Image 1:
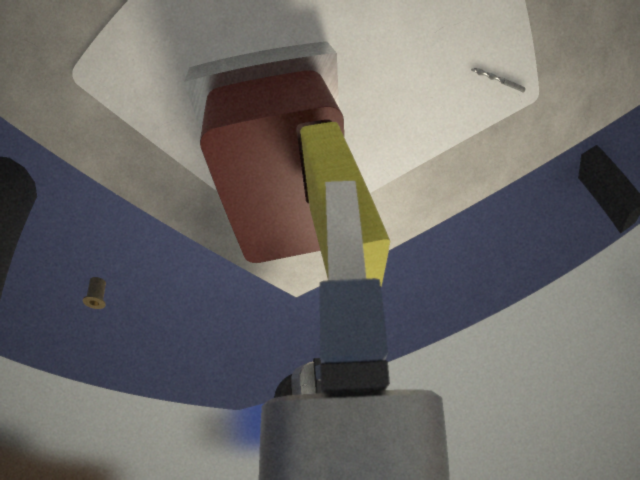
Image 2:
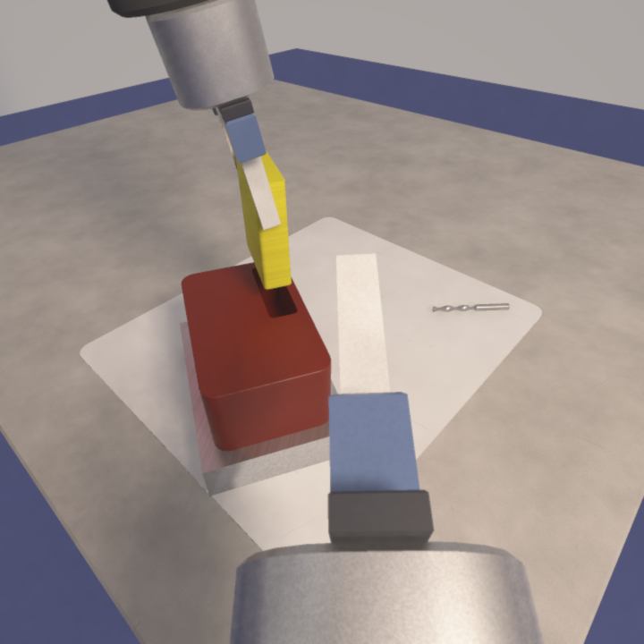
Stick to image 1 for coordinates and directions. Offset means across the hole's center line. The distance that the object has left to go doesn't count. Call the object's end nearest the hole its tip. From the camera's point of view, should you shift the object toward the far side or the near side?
The far side

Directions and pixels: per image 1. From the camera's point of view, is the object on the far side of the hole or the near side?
The near side
